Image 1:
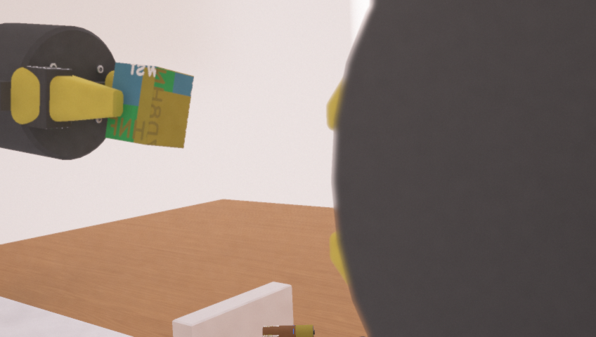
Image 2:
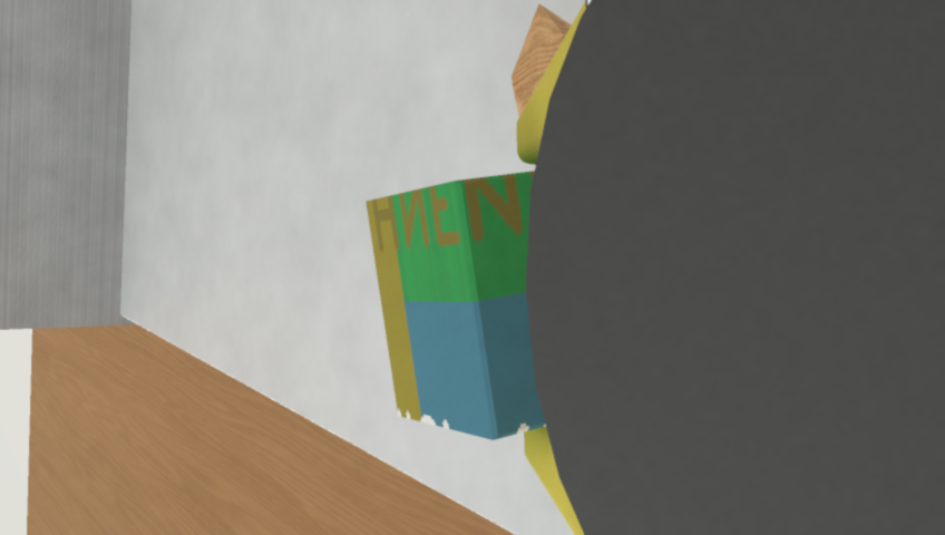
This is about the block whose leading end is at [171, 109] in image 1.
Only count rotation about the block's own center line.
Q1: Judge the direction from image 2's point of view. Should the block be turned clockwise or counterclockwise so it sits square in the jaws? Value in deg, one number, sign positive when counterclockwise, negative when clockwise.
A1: -8

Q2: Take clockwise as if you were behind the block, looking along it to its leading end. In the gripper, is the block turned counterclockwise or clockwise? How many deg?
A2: counterclockwise, 8°

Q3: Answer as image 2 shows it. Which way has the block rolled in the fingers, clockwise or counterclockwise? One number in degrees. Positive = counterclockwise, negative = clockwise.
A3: +8

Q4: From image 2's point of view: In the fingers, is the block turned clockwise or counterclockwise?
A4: counterclockwise
